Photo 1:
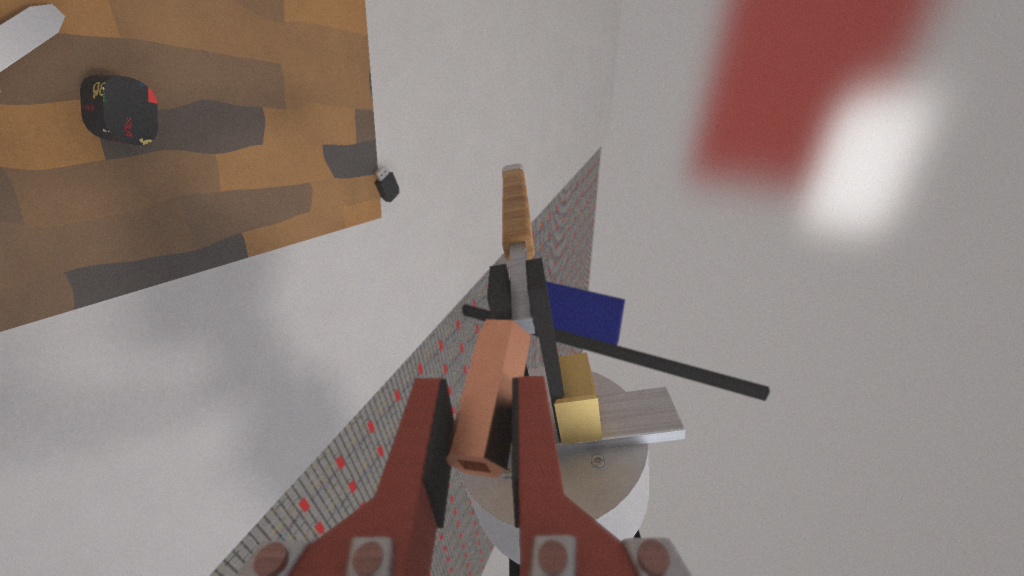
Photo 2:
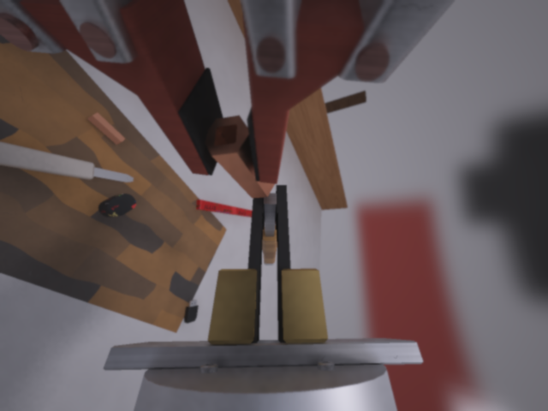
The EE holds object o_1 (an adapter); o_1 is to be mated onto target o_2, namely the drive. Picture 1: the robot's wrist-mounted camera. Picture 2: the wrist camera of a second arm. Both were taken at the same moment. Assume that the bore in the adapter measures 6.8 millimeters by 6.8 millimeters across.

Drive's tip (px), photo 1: (523,327)
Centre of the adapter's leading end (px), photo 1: (504,333)
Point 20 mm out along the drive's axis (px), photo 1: (526,378)
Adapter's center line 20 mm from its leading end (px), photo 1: (489,398)
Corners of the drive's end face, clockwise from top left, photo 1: (510,320), (531,317), (535,333), (514,336)
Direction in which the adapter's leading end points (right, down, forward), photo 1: [0.18, -0.75, 0.64]
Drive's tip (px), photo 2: (270,198)
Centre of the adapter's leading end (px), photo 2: (260,184)
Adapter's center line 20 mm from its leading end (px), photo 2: (245,163)
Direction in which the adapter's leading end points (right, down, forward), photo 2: [0.19, 0.31, 0.93]
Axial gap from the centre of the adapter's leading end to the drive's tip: 6 mm
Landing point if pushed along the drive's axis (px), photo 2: (260,191)
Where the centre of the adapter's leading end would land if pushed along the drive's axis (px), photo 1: (504,319)
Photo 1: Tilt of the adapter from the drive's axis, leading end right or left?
Right
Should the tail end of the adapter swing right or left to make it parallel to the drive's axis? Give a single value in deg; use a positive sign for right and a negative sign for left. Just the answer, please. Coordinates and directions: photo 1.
+11.4
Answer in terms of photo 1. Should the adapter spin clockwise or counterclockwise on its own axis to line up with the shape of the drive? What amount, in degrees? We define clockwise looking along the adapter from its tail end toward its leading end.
1.0° counterclockwise
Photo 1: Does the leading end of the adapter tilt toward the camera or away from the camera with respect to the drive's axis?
Toward
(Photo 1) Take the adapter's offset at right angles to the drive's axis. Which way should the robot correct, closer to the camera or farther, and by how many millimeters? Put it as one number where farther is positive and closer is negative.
+3 mm
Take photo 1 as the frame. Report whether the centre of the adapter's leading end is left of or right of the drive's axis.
Left
